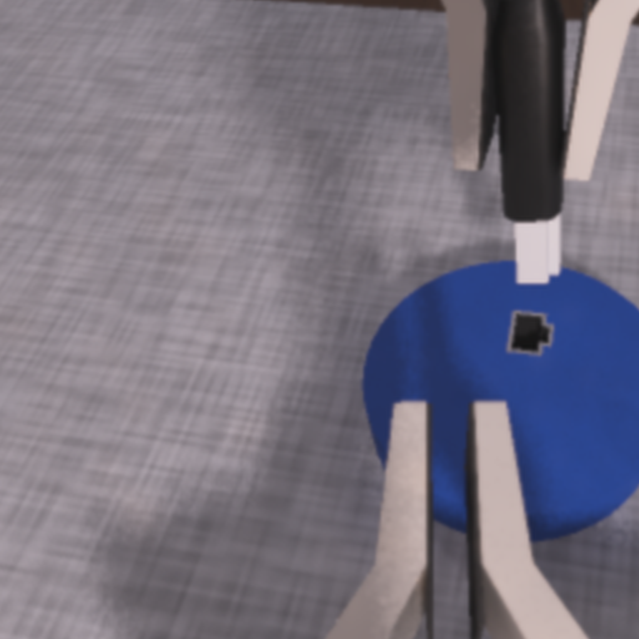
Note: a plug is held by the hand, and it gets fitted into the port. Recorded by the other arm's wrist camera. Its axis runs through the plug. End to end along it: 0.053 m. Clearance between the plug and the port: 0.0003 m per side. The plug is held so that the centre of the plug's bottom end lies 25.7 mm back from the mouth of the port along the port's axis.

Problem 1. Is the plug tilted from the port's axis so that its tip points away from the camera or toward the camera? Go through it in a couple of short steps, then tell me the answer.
If it were straight, the plug would be seen about 46° from end-on
It's seen about 57° from end-on
Its top leans 57 - 46 = 11° away from the camera, so its tip points toward the camera
Answer: toward
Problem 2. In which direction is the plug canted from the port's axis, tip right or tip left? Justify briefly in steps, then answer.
Tip at (535, 269)
50 mm back along its center line: (528, 10)
If it were straight, that would be at (565, 35)
The difference has a component of 41.2 px left
At about 6.11 px/mm, that's 41.2 / 6.11 = 6.7 mm
Its top leans asin(6.7 / 50) = 8° that way, so its tip points right
Answer: right
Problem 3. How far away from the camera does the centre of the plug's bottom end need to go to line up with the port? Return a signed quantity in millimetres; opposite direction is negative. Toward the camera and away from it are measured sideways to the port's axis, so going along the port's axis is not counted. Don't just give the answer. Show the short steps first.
Tip at (535, 269), port at (527, 332)
Gap along the axis ≈ 25.7 mm
Pushed straight in, it lands at (526, 342)
Its miss has a component of 9.6 px toward the camera
Scale that way ≈ 2.97 px/mm
Offset = 9.6 / 2.97 = 3.2 mm
Answer: +3.2
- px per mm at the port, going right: 3.8
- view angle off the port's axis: 40 degrees
